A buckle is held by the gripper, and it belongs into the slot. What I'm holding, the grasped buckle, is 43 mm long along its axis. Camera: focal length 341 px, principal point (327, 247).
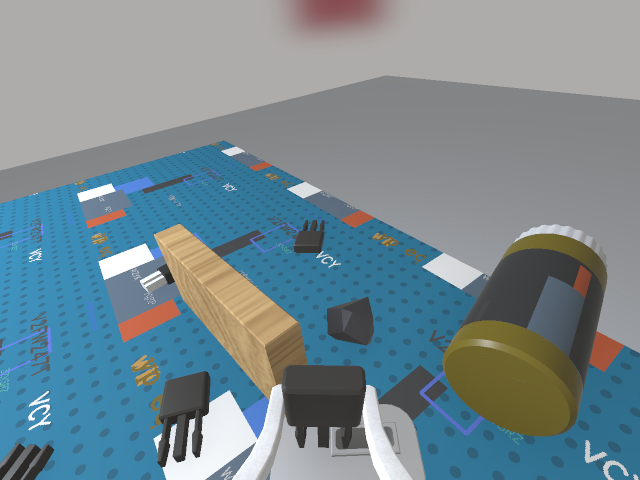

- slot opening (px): (364, 437)
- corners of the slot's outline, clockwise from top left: (335, 428), (391, 426), (395, 447), (335, 449)
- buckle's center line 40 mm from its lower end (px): (324, 383)
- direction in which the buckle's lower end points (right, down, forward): [-0.01, 0.76, 0.65]
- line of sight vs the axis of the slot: 25.7°
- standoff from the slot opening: 1.2 mm
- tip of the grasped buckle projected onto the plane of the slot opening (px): (323, 441)
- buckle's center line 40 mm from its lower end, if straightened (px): (310, 372)

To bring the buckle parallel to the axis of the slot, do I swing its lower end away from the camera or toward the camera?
toward

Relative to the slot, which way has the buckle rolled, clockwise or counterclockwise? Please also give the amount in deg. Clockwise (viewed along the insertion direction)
clockwise, 0.7°

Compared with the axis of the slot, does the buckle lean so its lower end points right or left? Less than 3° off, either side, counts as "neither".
left

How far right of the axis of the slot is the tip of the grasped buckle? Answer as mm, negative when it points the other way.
-14.7

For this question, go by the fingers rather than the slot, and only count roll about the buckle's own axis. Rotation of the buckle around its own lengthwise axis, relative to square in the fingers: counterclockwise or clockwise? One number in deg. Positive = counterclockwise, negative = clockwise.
-0.5
